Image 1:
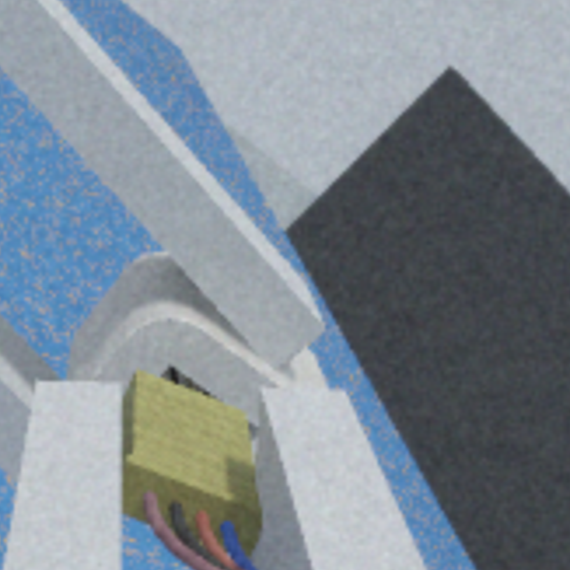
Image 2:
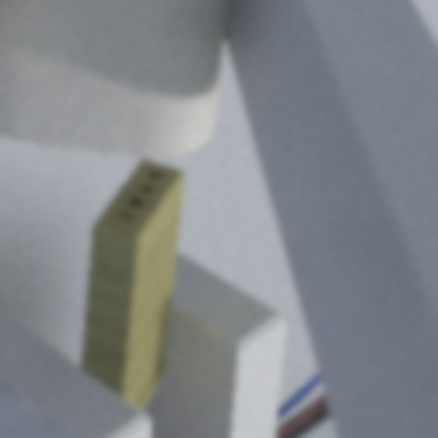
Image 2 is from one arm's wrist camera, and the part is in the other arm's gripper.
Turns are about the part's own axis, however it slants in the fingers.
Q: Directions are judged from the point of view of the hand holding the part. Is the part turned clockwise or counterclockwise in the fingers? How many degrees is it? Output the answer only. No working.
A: clockwise, 21°

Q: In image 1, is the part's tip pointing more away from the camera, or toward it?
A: away
